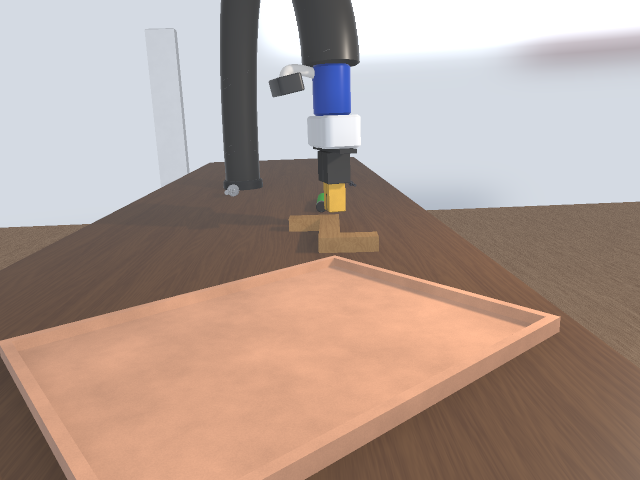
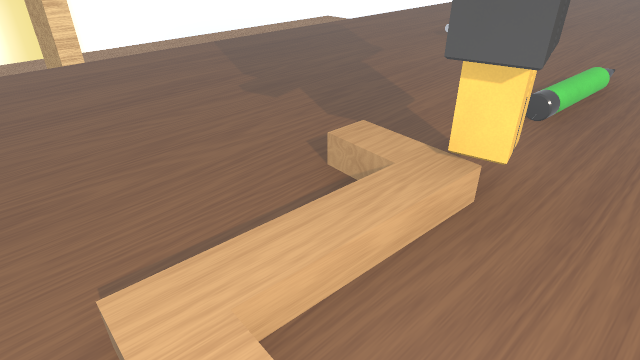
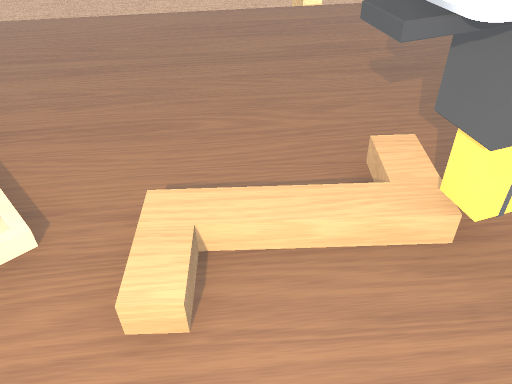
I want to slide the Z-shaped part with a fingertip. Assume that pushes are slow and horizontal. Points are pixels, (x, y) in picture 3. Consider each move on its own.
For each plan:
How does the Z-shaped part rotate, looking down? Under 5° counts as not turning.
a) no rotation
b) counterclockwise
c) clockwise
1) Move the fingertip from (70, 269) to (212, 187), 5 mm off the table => c
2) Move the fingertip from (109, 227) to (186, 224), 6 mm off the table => a
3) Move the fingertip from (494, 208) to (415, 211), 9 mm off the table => a
